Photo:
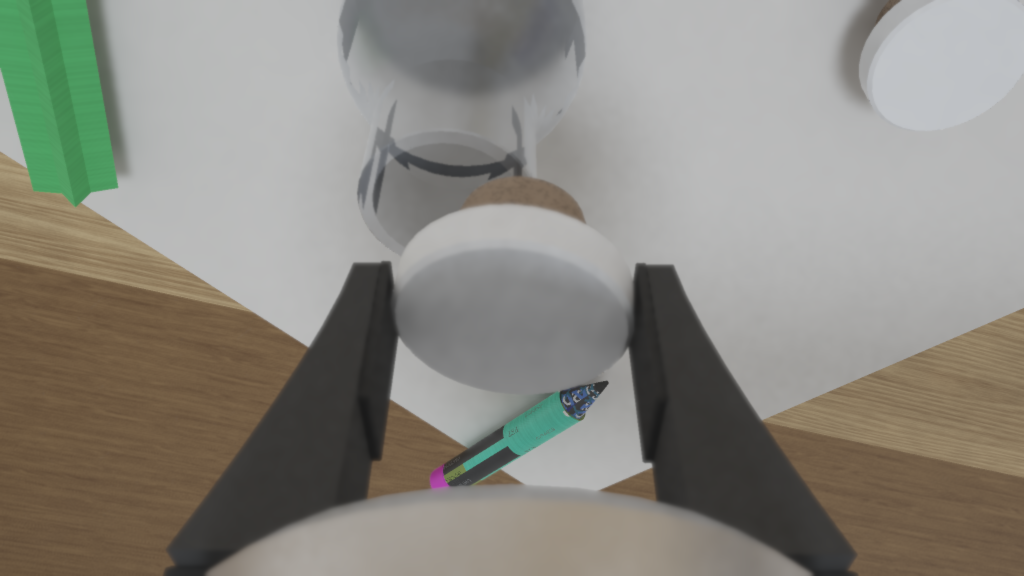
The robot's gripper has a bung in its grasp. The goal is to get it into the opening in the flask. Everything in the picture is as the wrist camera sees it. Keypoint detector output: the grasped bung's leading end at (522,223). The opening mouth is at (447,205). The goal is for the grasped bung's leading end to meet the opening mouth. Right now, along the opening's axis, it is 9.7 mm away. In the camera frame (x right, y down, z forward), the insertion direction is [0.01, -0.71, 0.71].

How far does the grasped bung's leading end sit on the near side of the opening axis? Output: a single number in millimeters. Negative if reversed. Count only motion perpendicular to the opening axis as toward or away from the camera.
4.3
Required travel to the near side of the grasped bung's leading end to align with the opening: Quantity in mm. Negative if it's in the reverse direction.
-4.3
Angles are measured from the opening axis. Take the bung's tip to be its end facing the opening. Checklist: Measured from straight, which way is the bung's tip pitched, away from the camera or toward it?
The tip is pitched 4.3° toward the camera.
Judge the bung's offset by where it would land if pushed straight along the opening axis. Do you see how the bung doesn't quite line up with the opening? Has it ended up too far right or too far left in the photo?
It's ended up too far right.
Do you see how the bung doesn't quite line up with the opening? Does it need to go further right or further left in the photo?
It needs to go further left.
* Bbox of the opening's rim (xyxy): [372, 143, 521, 259]
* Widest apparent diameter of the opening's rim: 149 px
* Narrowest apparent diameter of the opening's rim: 115 px
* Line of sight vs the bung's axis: 44.6°
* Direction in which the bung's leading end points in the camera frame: [0.09, -0.75, 0.65]
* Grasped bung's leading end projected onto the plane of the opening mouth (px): (522,192)
